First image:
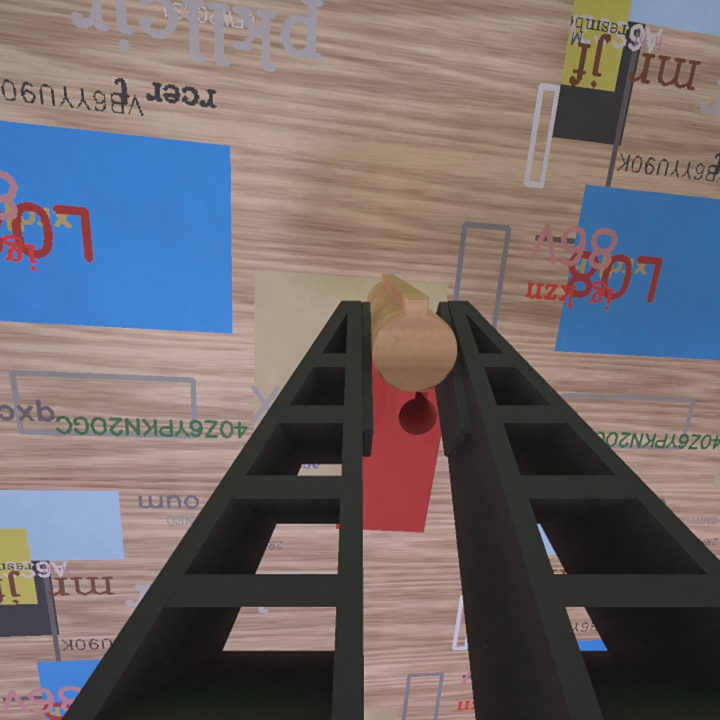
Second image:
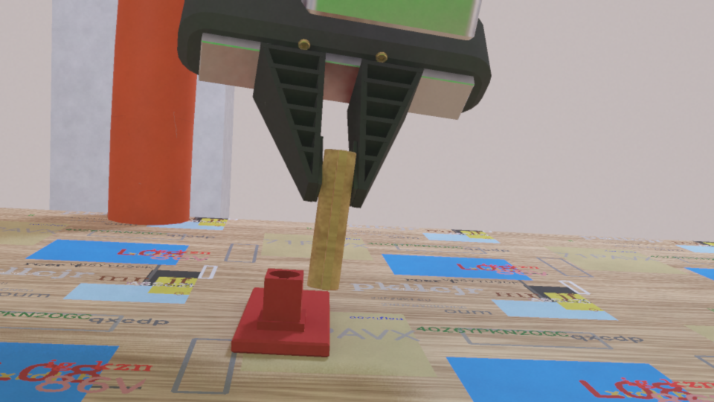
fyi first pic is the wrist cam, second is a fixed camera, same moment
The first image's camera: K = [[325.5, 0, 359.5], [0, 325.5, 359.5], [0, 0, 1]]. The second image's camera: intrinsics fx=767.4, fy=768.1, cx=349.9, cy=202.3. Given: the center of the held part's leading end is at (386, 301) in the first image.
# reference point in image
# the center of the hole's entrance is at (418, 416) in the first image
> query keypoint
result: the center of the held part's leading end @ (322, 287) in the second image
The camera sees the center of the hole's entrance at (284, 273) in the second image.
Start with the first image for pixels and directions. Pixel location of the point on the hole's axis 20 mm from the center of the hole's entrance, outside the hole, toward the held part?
(436, 442)
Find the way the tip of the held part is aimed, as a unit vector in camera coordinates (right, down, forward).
[0.00, -0.31, 0.95]
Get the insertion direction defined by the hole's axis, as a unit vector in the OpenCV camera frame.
[-0.09, -0.20, 0.98]
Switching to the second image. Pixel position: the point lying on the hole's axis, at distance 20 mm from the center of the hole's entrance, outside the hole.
(287, 229)
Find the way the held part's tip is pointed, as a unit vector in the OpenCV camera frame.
[-0.13, 0.99, 0.00]
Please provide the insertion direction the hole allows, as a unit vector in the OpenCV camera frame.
[-0.06, 0.99, 0.12]
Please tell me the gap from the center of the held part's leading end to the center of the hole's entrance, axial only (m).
0.004
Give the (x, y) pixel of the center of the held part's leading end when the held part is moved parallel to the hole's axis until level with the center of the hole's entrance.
(322, 296)
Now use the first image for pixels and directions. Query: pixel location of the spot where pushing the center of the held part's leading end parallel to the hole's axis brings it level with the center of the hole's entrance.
(384, 301)
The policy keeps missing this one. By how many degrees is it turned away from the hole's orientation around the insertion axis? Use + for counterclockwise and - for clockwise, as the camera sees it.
7.2°
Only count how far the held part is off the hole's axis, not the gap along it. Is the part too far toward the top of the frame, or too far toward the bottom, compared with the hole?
Too far toward the top
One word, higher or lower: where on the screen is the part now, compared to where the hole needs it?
higher
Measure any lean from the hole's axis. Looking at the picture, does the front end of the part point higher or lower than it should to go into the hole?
higher
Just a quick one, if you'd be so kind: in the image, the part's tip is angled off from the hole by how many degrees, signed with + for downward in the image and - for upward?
-6.3°
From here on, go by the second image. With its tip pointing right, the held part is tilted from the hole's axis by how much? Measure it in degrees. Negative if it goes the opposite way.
-4.3
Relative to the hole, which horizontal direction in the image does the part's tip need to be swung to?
Right
